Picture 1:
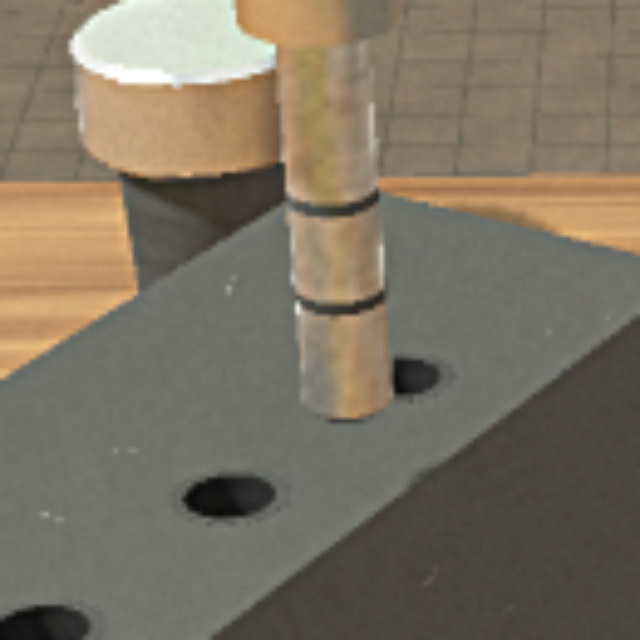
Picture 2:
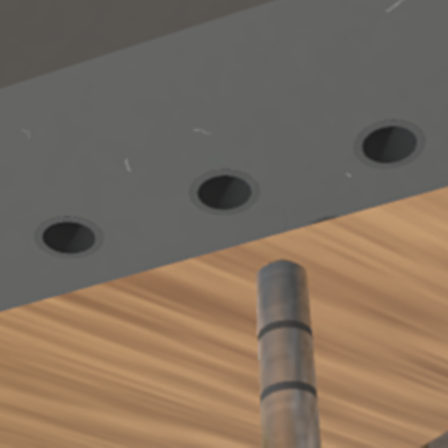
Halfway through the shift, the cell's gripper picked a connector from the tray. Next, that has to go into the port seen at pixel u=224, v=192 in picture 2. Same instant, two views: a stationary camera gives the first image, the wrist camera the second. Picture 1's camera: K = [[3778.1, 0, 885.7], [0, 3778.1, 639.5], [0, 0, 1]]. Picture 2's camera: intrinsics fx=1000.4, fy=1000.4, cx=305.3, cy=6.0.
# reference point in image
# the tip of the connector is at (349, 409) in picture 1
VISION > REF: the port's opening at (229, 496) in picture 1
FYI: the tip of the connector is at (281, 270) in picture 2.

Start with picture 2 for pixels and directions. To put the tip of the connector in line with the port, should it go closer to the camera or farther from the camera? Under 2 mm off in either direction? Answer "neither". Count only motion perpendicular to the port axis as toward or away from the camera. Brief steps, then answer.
Picture 2: tip at (281, 270), port at (224, 192)
Picture 1: tip at (349, 409), port at (229, 496)
Let g be the gap along the axis, d the offset away from picture 2's camera, and s the offset to the right in picture 2
s ≈ 6.7 mm
In picture 2 it looks 9.6 mm out along the axis: 0.77 g + 0.63 d - 0.02 s = 9.6
In picture 1 it looks 5.5 mm out along the axis: 0.88 g - 0.41 d + 0.24 s = 5.5
Solving: g = 7.4 mm, d = 6.4 mm
=> Closer
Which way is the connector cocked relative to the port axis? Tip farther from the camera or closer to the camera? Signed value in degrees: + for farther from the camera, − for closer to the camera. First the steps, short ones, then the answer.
Tip at (281, 270)
20 mm back along its center line: (290, 426)
If it were straight, that would be at (290, 426)
The difference has a component of 0.0 px closer to the camera
At about 4.56 px/mm, that's 0.0 / 4.56 = 0.0 mm
Its tail end leans asin(0.0 / 20) = 0° that way
=> 0
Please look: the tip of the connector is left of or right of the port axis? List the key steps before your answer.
Tip at (281, 270), port at (224, 192)
Gap along the axis ≈ 7.4 mm
Pushed straight in, it lands at (278, 222)
Its miss has a component of 53.0 px right
Scale that way ≈ 7.9 px/mm
Offset = 53.0 / 7.9 = 6.7 mm
=> Right
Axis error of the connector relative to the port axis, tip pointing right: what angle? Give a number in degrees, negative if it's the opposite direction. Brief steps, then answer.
Tip at (281, 270)
20 mm back along its center line: (290, 426)
If it were straight, that would be at (290, 426)
The difference has a component of 0.0 px left
At about 9.24 px/mm, that's 0.0 / 9.24 = 0.0 mm
Its tail end leans asin(0.0 / 20) = 0° that way
=> 0
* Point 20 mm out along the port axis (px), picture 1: (205, 246)
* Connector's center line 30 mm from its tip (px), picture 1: (319, 15)
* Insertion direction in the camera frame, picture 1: [-0.01, 0.86, 0.52]
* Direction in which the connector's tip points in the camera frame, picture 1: [-0.01, 0.86, 0.52]
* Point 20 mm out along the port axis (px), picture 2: (225, 336)
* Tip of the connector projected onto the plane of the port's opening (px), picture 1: (356, 499)
